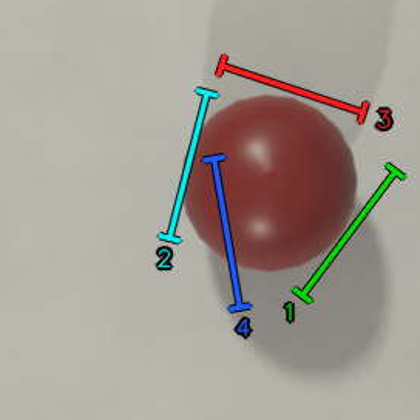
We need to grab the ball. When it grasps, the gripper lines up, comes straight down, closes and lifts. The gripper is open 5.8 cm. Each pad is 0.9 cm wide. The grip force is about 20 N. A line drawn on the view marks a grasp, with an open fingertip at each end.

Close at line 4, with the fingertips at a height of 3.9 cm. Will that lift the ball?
No.
